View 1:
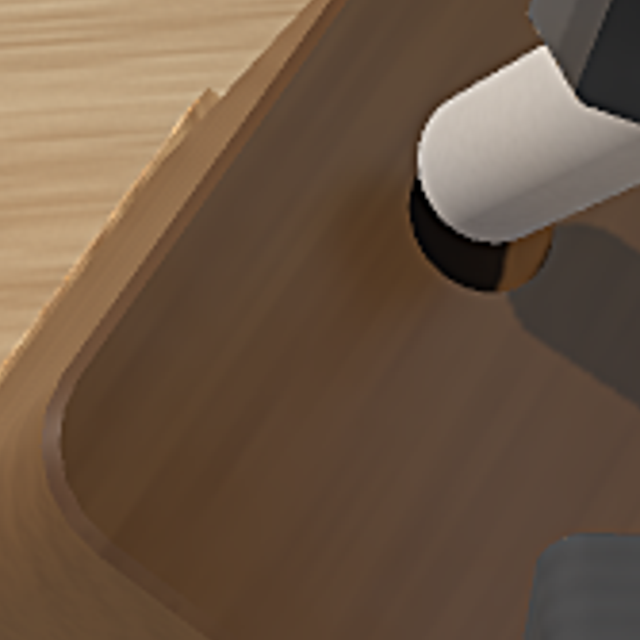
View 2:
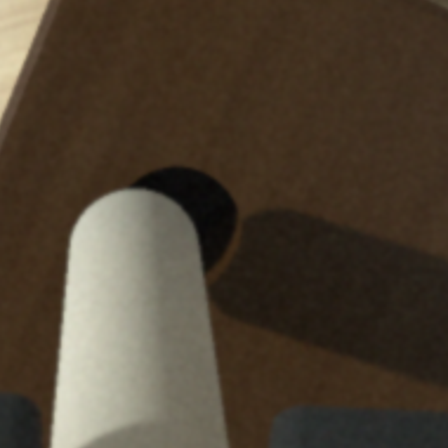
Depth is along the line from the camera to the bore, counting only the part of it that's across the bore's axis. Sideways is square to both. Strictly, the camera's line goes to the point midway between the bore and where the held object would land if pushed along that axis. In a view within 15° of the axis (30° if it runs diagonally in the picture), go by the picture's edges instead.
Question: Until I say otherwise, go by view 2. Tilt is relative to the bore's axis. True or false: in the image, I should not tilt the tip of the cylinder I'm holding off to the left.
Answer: True
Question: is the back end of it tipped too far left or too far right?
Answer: right
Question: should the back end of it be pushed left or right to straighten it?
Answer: left
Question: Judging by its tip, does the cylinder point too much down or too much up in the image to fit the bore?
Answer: up
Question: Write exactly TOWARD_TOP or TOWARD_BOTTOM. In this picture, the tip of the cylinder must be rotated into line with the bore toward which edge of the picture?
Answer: TOWARD_BOTTOM
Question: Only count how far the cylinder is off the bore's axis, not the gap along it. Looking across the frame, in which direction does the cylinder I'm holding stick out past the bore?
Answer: To the left.
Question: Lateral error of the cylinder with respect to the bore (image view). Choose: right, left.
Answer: Left
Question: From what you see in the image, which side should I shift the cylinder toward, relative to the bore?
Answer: The right
